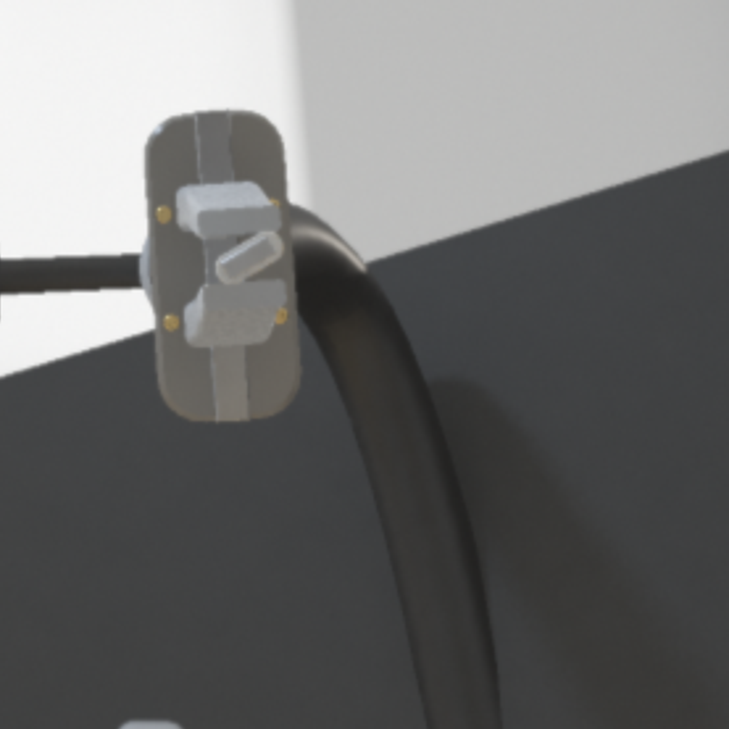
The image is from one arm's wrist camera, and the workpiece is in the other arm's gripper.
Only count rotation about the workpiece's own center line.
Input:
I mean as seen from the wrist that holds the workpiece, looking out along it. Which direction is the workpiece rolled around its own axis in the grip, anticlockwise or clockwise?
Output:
Clockwise
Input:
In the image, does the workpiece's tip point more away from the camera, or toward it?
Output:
Toward
